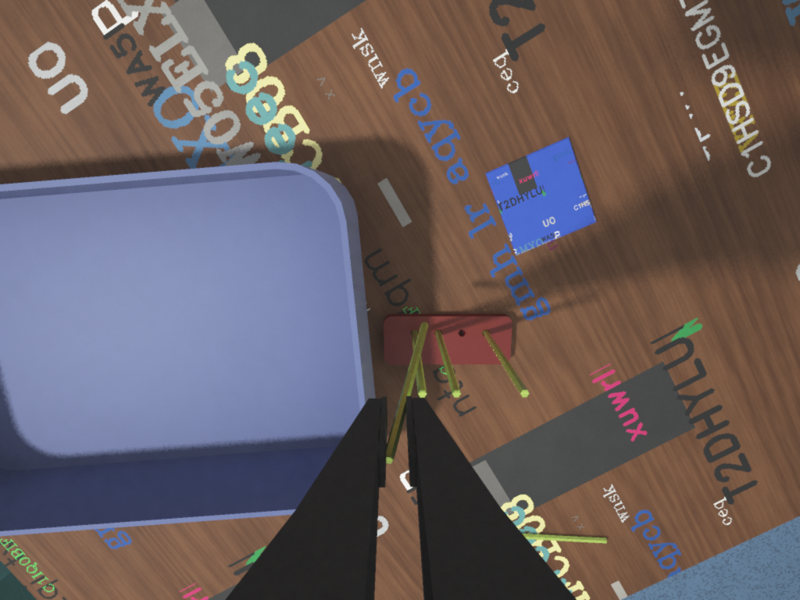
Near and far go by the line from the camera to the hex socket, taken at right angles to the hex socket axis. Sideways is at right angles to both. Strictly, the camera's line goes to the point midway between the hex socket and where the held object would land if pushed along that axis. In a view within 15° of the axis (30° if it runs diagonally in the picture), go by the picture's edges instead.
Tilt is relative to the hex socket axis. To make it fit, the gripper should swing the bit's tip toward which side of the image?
Left
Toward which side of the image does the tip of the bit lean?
Right
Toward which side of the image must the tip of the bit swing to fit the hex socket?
Left
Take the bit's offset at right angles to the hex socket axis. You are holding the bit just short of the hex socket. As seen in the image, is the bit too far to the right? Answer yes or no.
No
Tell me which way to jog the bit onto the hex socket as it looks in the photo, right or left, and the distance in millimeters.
Right, 15.1 millimeters
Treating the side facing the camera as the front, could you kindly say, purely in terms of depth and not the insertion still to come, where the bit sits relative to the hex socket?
In front of it
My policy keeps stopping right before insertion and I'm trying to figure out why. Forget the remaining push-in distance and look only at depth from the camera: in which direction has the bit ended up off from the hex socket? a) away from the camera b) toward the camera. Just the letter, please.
b
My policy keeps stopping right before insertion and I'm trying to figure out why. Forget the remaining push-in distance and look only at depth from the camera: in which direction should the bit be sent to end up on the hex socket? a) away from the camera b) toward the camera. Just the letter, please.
a
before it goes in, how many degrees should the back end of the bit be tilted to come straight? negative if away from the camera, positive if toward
+9.3°
